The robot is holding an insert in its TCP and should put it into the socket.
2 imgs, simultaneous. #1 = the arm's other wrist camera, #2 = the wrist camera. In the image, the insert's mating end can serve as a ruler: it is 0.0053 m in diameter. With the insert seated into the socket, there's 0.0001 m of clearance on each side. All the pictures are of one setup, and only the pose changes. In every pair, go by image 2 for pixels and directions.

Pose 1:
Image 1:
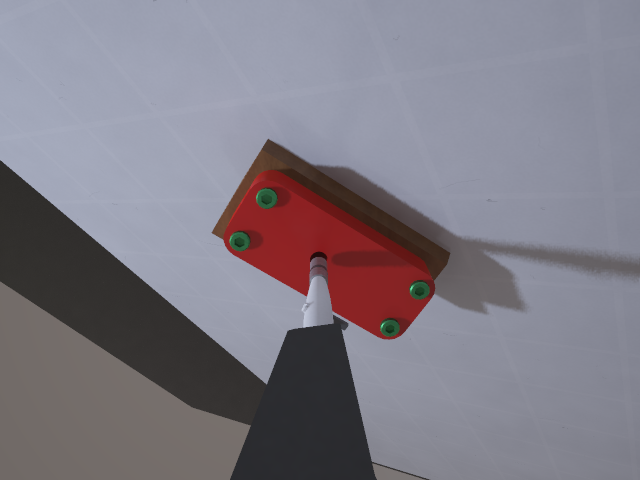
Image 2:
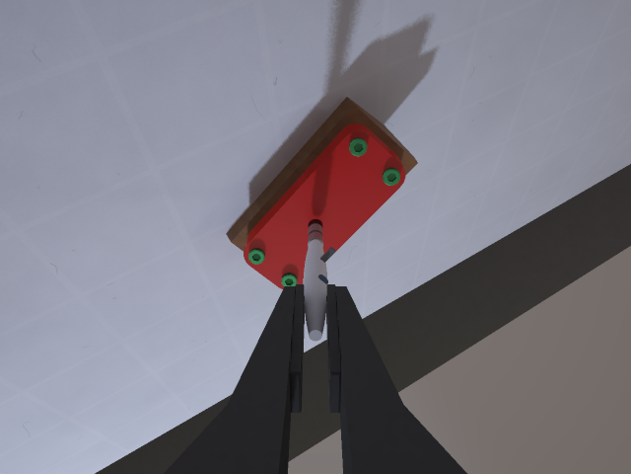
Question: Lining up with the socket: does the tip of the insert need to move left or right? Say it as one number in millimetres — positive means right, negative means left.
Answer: 0

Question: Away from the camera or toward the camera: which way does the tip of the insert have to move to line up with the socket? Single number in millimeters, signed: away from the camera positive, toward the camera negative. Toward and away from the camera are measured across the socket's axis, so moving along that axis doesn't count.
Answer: 0

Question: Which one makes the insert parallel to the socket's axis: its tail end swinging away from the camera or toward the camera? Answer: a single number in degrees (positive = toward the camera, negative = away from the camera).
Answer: 0.0

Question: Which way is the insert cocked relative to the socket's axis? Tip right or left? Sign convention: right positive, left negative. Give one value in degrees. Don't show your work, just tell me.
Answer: 0.0

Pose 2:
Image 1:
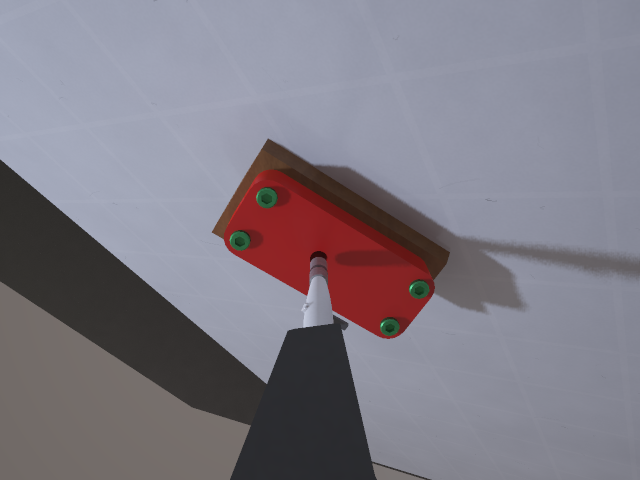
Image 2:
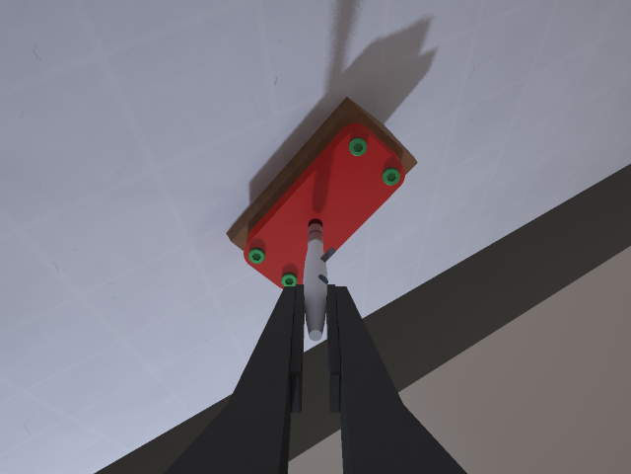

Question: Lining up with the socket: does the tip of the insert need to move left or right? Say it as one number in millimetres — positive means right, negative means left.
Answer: 0

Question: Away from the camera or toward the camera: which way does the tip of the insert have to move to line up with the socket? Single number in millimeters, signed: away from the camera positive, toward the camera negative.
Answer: 0

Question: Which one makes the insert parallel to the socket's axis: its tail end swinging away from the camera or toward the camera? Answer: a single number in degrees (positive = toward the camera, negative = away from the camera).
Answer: 0.0

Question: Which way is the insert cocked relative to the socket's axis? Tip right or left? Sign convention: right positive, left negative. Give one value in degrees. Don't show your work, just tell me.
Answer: 0.0
